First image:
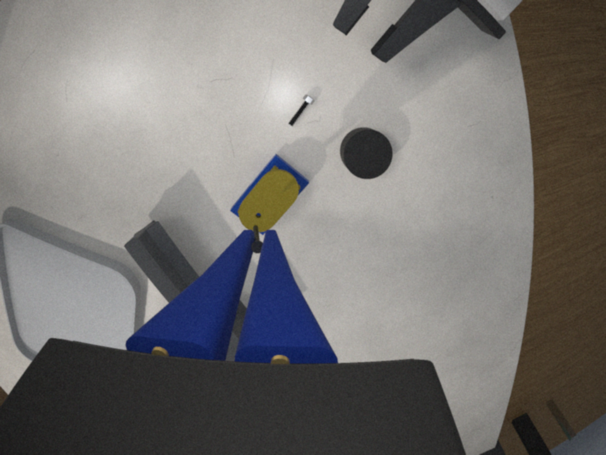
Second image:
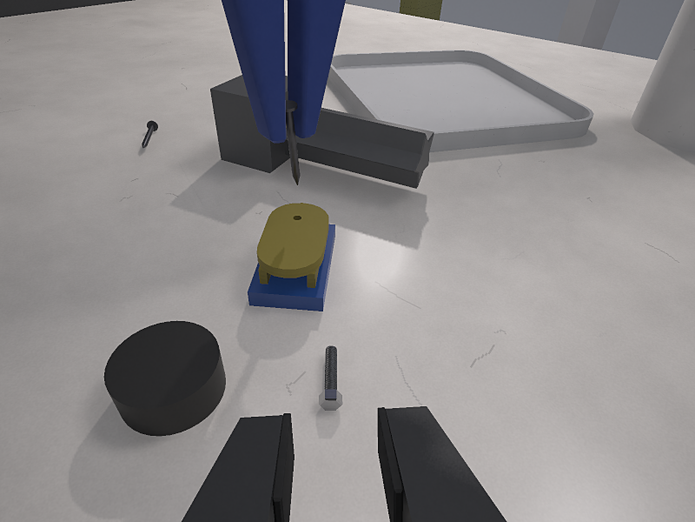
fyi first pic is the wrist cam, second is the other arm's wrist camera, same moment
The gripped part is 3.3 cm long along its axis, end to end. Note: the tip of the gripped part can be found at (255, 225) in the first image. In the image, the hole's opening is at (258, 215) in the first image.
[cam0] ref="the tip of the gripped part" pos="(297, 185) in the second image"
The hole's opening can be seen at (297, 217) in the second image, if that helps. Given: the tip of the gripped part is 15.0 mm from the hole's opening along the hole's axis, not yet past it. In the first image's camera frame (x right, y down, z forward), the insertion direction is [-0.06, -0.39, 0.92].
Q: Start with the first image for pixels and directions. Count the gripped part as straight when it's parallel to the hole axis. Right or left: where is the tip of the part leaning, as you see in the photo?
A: left
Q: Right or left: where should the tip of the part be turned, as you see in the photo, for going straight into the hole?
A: right
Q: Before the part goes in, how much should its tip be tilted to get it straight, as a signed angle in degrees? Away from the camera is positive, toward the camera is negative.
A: -4°
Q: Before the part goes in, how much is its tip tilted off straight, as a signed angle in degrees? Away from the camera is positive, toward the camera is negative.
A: +4°
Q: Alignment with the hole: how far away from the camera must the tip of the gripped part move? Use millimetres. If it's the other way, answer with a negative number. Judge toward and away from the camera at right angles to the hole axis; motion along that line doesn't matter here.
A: -0.4
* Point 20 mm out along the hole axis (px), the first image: (256, 228)
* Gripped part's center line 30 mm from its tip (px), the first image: (257, 245)
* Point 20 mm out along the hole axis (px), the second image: (295, 174)
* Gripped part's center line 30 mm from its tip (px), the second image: (288, 112)
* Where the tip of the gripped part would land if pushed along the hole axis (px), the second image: (298, 217)
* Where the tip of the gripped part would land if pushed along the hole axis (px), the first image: (257, 215)
